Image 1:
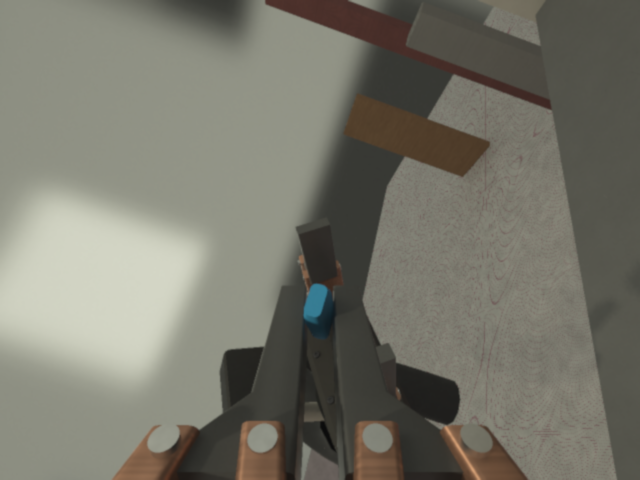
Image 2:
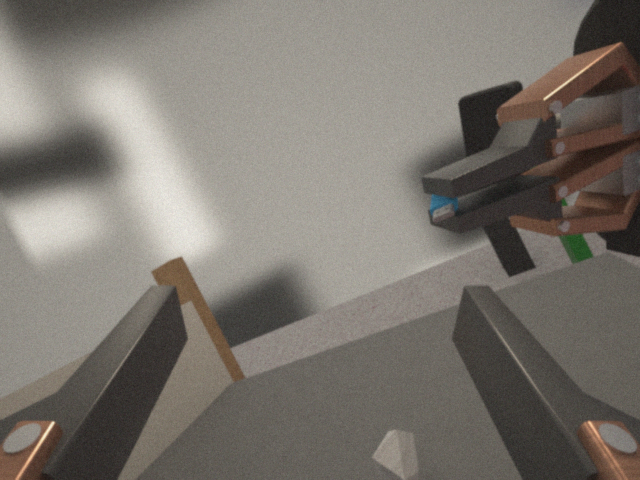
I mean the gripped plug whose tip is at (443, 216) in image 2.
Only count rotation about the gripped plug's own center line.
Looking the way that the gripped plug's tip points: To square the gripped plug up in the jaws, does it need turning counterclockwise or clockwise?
Counterclockwise

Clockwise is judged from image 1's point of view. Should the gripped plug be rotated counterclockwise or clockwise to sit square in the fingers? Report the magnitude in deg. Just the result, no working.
Counterclockwise, 17 degrees

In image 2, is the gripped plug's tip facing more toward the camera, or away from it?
Toward

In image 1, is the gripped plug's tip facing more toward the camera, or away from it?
Away

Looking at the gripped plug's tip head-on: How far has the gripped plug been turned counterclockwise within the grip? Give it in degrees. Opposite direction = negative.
17

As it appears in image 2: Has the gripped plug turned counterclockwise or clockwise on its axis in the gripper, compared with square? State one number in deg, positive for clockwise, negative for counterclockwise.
-17
